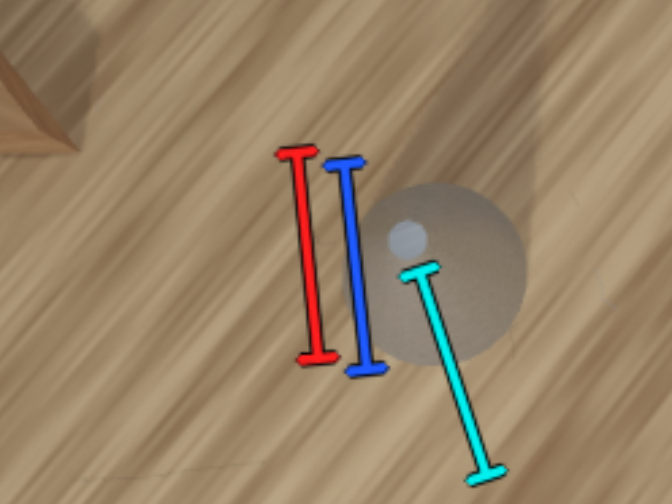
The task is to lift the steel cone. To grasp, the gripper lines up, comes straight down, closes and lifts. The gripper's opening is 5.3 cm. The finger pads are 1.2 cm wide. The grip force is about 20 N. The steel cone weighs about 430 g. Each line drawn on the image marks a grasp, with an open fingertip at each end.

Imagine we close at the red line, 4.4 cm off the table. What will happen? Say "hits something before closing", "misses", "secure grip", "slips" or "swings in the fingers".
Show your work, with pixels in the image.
Open fingertips: [297, 152] and [318, 358]
Way in: clear.
Between the pads: nothing. They close 1.1 cm to the side of it.
Answer: misses
